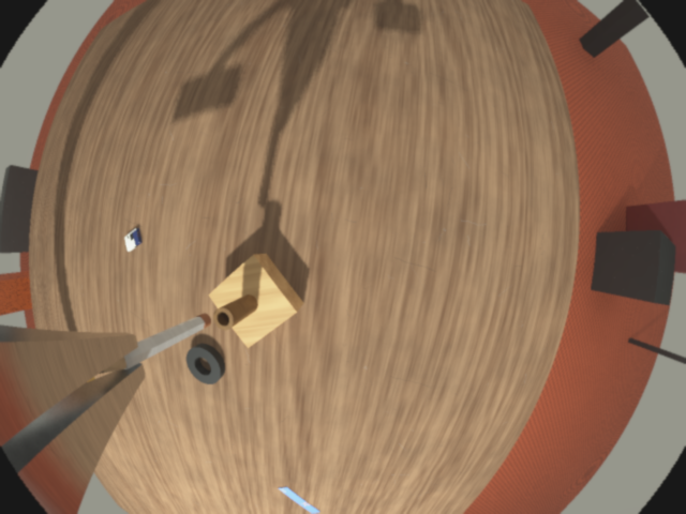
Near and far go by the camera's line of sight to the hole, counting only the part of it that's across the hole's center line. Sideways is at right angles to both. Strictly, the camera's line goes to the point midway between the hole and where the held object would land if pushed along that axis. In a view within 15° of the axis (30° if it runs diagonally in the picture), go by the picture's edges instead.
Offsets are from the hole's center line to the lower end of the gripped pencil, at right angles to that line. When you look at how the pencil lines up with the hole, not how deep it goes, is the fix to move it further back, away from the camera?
No

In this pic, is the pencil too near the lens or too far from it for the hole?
Too far

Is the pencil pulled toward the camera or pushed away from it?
pushed

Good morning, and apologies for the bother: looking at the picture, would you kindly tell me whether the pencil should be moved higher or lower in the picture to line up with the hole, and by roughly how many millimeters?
Lower, by 5 mm

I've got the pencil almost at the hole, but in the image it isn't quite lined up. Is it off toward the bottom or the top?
top
